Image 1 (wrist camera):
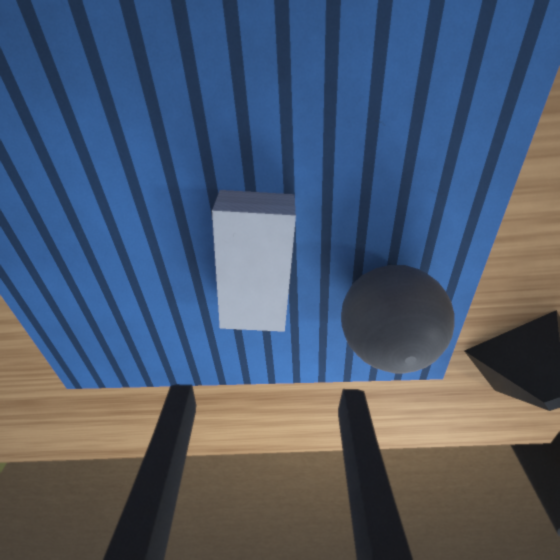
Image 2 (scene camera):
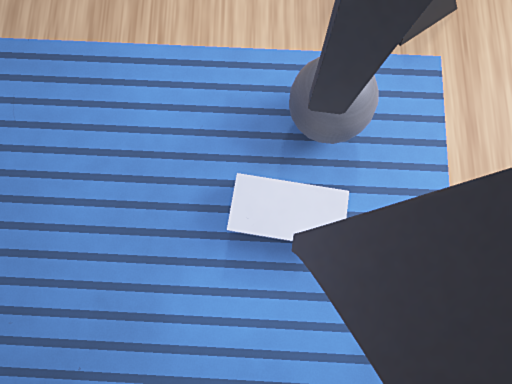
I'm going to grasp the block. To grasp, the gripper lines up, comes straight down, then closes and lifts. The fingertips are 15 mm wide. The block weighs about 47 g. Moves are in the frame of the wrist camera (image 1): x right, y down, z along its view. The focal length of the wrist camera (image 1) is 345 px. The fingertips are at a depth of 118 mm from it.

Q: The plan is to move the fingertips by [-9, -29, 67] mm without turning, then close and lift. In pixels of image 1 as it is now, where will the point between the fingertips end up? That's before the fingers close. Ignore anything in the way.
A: [255, 300]

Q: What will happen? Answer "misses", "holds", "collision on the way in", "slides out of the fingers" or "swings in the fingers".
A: holds

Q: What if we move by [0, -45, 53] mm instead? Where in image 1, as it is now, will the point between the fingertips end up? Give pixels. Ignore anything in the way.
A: [271, 270]

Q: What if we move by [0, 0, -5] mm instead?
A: [267, 402]

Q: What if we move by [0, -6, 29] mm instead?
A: [270, 359]

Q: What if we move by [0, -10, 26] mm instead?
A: [269, 351]

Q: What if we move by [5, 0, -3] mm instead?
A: [281, 400]

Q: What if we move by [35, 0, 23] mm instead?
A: [356, 378]

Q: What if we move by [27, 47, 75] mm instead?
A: [320, 436]
